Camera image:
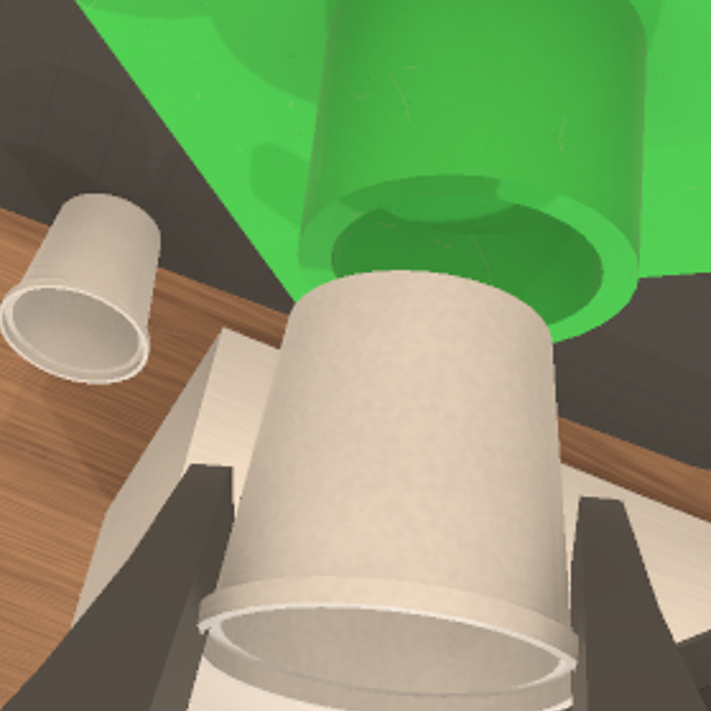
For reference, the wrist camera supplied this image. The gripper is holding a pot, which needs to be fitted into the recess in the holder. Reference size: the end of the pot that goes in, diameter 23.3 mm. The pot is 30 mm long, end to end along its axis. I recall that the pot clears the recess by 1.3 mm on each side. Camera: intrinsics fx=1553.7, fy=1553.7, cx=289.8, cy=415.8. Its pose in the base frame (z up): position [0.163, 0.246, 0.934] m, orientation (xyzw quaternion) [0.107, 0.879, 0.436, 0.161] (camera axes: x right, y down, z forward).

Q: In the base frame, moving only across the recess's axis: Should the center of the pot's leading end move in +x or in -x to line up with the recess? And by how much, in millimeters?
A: 1.2 mm -x
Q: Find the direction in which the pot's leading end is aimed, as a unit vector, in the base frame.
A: [0.00, -0.20, -0.98]
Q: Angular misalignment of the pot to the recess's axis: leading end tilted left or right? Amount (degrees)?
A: 0°
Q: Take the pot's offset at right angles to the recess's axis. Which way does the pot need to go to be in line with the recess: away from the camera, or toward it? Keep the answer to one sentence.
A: It needs to go away from the camera.
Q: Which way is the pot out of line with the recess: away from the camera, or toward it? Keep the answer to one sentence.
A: It is out of line toward the camera.
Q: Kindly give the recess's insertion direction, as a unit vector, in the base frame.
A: [0.00, -0.20, -0.98]
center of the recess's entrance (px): (465, 270)
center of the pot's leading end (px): (418, 337)
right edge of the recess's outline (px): (601, 282)
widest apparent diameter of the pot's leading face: 263 px
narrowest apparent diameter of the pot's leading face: 123 px
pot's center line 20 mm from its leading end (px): (397, 549)
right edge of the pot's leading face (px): (550, 349)
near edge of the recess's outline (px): (474, 196)
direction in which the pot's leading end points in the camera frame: [0.12, -0.90, 0.41]
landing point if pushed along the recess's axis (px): (429, 227)
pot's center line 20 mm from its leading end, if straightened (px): (397, 549)
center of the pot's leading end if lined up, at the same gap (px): (456, 377)
